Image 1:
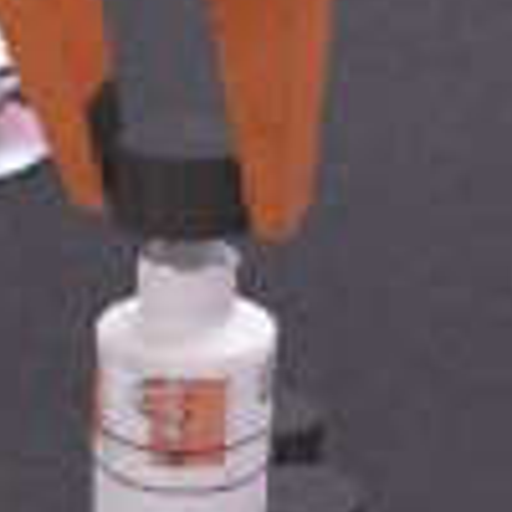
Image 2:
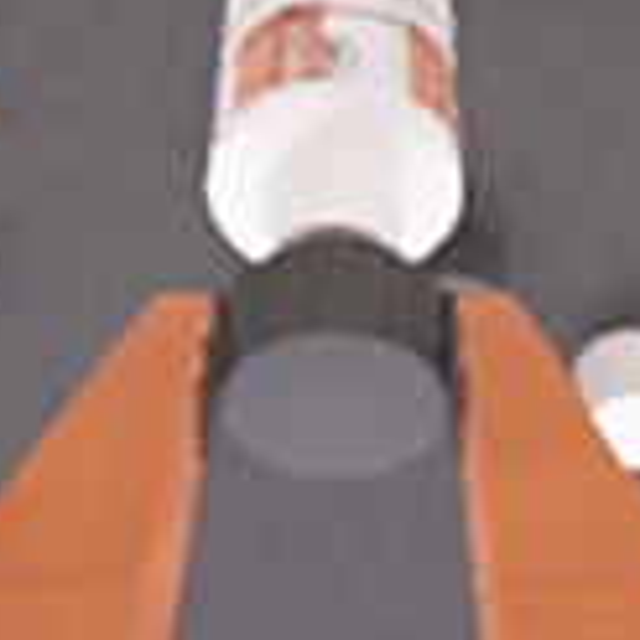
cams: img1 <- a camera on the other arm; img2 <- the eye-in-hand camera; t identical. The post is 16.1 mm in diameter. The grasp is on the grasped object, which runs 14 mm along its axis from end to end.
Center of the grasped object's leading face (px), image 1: (187, 218)
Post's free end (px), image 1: (188, 253)
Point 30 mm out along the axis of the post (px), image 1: (194, 80)
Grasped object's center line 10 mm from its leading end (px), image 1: (189, 161)
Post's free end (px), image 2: (333, 270)
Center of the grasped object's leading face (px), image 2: (335, 309)
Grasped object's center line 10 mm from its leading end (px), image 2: (334, 378)
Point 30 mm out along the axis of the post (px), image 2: (329, 481)
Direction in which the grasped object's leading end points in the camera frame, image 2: [0.00, -0.65, 0.76]
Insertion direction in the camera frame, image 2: [0.00, -0.64, 0.76]
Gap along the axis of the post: 6.2 mm
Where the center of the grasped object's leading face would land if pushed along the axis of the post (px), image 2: (336, 269)
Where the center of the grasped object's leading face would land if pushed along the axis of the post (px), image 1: (186, 253)
